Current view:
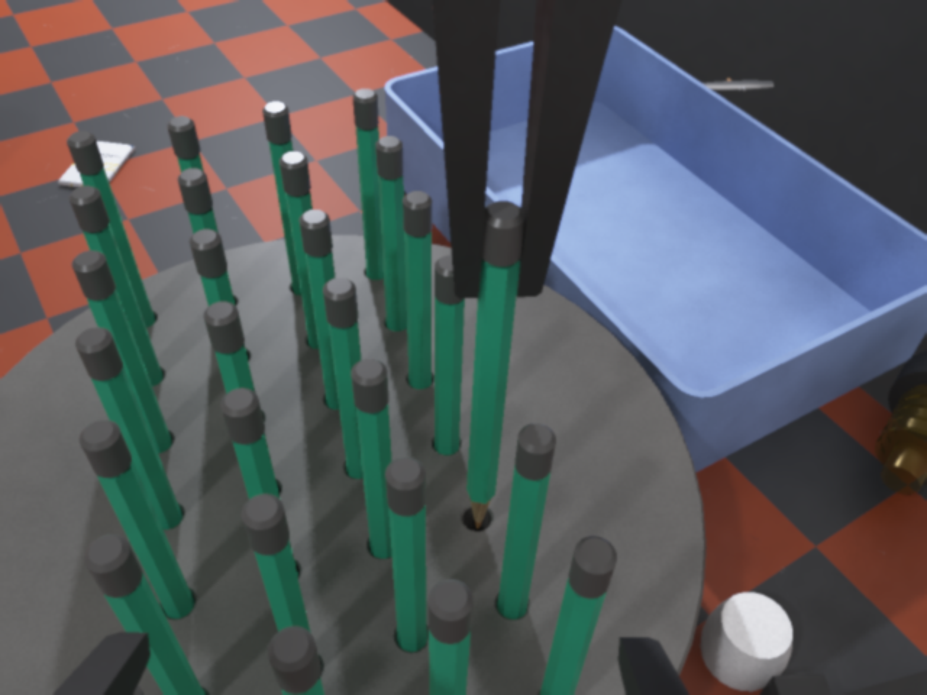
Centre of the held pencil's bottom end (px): [478, 527]
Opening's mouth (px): [477, 517]
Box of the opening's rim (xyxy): [462, 505, 491, 530]
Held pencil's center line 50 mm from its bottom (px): [487, 410]
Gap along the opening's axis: 0.8 mm
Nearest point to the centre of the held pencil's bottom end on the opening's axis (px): [477, 515]
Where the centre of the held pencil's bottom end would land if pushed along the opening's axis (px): [477, 528]
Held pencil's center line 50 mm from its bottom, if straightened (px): [487, 405]
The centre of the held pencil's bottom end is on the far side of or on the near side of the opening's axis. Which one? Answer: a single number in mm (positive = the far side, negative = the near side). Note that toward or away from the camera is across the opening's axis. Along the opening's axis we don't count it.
-3.4
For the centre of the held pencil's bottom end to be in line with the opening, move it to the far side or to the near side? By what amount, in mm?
Far side, 3.4 mm
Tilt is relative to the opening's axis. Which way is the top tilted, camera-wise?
Toward the camera.
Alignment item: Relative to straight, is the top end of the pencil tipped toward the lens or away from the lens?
The top end is tipped 2° toward the lens.
